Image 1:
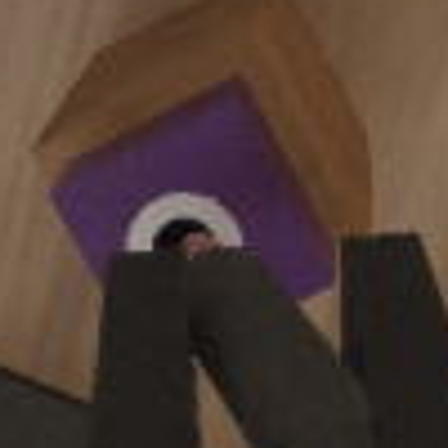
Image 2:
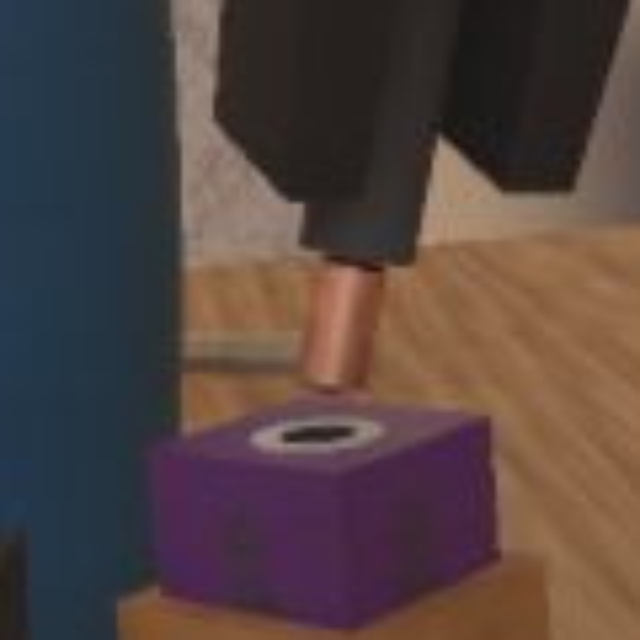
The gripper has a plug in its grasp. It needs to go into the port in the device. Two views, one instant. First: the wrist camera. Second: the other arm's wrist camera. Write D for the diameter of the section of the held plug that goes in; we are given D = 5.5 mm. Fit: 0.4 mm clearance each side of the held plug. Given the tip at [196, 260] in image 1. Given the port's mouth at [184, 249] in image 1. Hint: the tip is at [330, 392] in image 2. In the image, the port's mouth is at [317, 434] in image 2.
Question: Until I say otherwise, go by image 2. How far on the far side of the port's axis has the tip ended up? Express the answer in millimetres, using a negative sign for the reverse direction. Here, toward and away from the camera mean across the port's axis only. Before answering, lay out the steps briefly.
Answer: Image 2: tip at [330, 392], port at [317, 434]
Image 1: tip at [196, 260], port at [184, 249]
Let g be the gap along the axis, d the offset away from image 2's camera, and s the offset to the right in image 2
s ≈ 1.3 mm
In image 2 it looks 3.2 mm out along the axis: 0.97 g + 0.23 d = 3.2
In image 1 it looks 0.7 mm out along the axis: 0.29 g - 0.95 d + 0.08 s = 0.7
Solving: g = 3.2 mm, d = 0.4 mm
=> 0.4
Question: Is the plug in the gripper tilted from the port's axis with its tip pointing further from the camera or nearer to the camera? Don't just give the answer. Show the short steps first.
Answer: If it were straight, the plug would be seen about 78° from end-on
It's seen about 83° from end-on
Its back end leans 83 - 78 = 5° further from the camera, so its tip points nearer to the camera
=> nearer
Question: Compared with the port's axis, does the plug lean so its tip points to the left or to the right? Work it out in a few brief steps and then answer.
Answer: Tip at [330, 392]
30 mm back along its center line: [400, 16]
If it were straight, that would be at [298, 10]
The difference has a component of 101.5 px to the right
At about 12.95 px/mm, that's 101.5 / 12.95 = 7.8 mm
Its back end leans asin(7.8 / 30) = 15° that way, so its tip points to the left
=> left
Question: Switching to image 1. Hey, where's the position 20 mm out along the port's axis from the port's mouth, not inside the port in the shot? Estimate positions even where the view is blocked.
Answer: [165, 316]
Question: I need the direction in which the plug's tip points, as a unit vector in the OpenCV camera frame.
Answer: [-0.18, -0.28, 0.94]
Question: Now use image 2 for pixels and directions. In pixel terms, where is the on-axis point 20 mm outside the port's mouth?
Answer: [296, 184]
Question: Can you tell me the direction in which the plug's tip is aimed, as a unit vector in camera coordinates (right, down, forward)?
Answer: [-0.18, 0.98, 0.11]
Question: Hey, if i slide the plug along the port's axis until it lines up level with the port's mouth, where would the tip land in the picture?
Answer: [333, 432]
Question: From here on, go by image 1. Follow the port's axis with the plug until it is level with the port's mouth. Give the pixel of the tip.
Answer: [199, 250]
